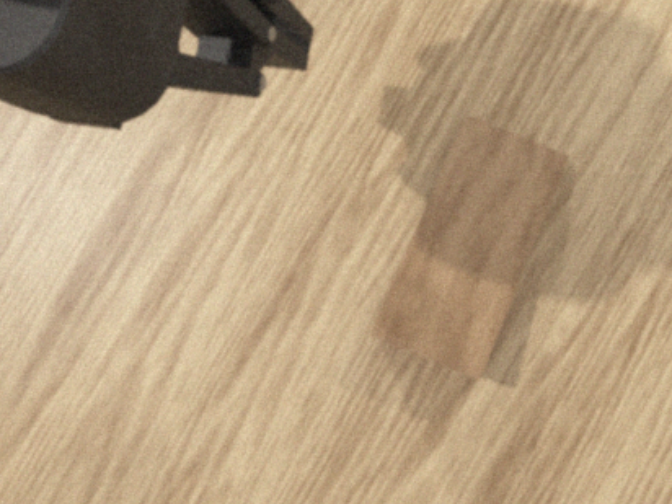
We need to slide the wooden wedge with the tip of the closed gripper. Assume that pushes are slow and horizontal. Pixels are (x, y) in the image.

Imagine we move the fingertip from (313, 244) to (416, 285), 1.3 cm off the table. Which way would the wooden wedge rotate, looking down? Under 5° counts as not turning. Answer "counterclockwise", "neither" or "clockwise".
counterclockwise
